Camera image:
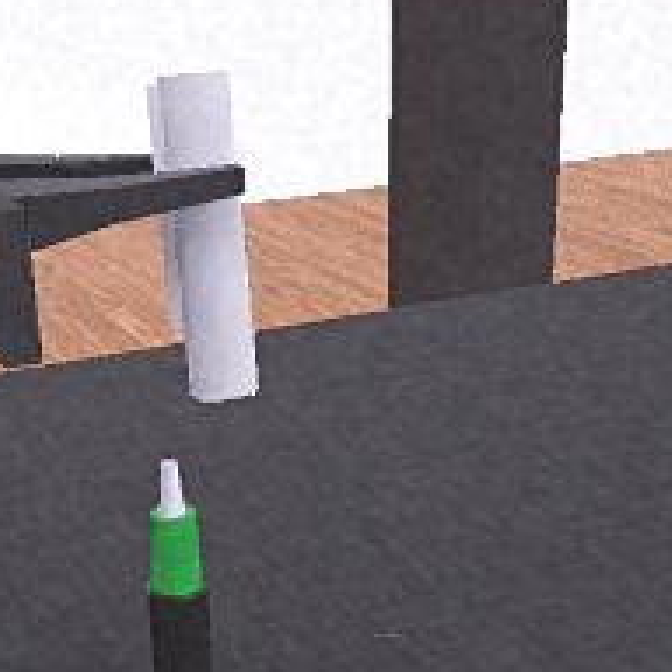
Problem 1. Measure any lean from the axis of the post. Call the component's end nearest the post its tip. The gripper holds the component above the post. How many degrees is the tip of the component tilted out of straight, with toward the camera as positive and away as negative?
+7°
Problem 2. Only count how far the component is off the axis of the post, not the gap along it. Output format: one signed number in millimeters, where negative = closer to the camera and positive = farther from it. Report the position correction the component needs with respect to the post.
-4
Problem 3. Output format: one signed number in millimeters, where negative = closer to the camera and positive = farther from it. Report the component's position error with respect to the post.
4
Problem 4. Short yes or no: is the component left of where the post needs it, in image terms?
No
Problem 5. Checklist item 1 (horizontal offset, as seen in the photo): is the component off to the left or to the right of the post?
Right
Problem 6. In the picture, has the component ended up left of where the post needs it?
No
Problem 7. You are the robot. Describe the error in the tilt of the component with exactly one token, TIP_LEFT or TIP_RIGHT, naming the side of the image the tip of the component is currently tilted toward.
TIP_RIGHT
